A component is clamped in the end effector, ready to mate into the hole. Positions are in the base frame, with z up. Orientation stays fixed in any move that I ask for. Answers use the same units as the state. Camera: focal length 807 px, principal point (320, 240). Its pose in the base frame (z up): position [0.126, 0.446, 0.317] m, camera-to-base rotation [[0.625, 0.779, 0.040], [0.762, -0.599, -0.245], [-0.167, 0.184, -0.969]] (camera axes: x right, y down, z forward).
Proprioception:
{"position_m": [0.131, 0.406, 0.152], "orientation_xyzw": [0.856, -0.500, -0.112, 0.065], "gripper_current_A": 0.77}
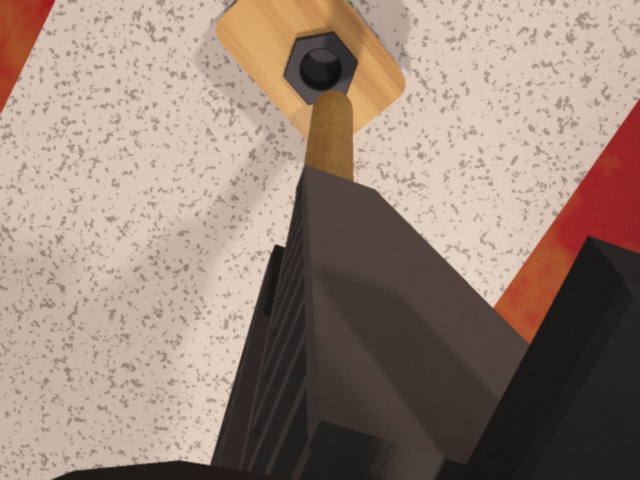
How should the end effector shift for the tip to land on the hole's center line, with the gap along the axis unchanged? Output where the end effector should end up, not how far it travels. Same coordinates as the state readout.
[0.123, 0.409, 0.154]
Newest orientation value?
[0.856, -0.500, -0.112, 0.065]
